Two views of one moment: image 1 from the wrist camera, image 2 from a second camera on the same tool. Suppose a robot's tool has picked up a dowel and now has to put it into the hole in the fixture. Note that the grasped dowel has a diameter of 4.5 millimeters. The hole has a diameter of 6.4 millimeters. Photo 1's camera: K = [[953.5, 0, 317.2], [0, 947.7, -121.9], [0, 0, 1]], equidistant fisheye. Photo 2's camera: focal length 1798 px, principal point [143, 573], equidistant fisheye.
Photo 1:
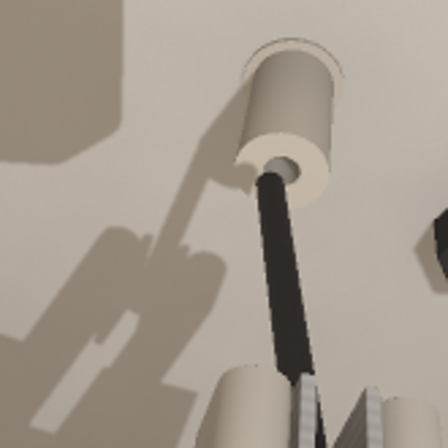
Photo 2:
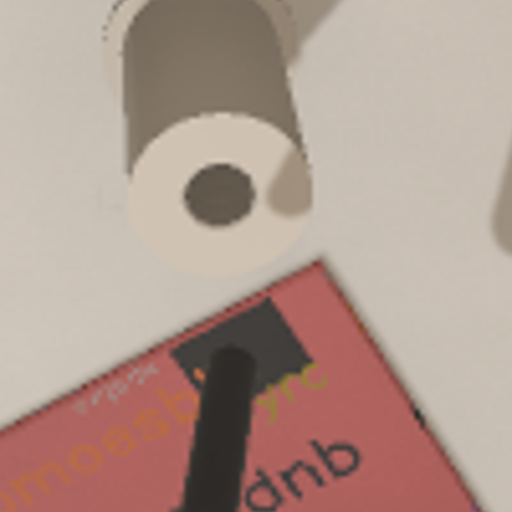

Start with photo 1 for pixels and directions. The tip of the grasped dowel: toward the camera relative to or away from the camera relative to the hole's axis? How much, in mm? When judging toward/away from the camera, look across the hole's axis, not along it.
toward, 8 mm
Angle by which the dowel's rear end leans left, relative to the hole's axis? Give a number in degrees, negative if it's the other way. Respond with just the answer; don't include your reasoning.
-9
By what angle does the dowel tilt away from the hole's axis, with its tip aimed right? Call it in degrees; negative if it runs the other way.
-9
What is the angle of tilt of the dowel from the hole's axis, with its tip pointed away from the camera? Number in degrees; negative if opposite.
2
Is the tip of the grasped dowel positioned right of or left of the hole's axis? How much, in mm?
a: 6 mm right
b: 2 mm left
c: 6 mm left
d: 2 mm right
b
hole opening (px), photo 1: [281, 172]
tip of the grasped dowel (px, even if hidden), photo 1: [269, 181]
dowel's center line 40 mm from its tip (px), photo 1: [293, 355]
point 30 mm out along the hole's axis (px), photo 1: [267, 281]
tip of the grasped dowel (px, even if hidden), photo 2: [232, 364]
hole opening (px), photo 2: [220, 196]
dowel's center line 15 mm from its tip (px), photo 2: [216, 468]
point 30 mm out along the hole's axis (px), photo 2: [245, 382]
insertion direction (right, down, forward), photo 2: [-0.03, -0.64, 0.76]
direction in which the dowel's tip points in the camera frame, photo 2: [0.13, -0.64, 0.75]
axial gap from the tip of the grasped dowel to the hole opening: 15 mm
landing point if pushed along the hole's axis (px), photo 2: [221, 276]
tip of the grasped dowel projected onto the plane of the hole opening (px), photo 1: [276, 132]
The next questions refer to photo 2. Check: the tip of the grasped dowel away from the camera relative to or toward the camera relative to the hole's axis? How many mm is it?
away, 8 mm
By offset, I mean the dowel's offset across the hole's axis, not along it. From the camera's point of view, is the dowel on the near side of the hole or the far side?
The far side.
